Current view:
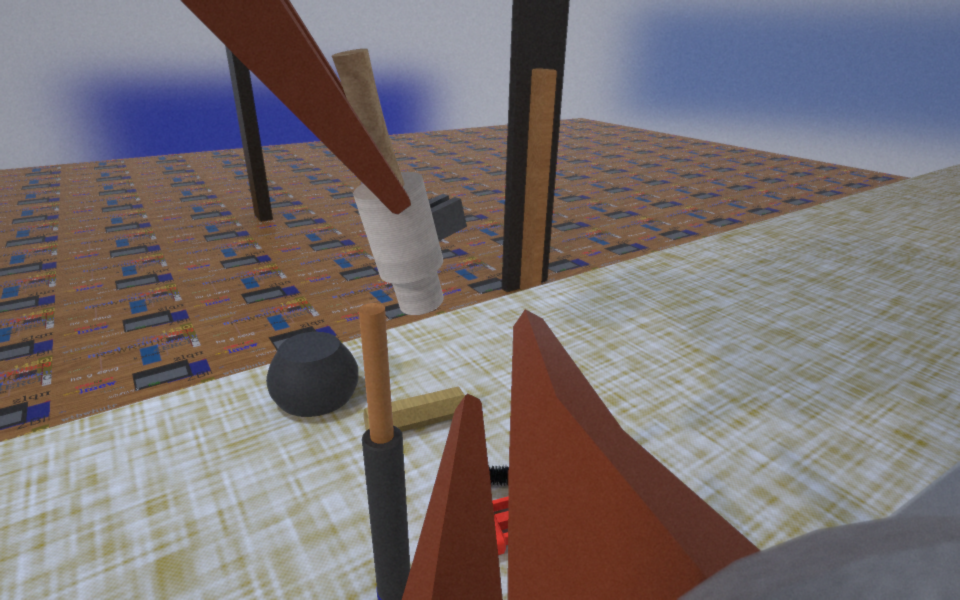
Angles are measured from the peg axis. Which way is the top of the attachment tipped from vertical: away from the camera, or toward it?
toward
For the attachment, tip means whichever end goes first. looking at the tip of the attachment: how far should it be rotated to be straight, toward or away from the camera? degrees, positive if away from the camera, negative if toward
-4°
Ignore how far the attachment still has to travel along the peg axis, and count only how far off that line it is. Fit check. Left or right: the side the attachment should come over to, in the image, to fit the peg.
Left
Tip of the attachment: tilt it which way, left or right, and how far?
12° to the left
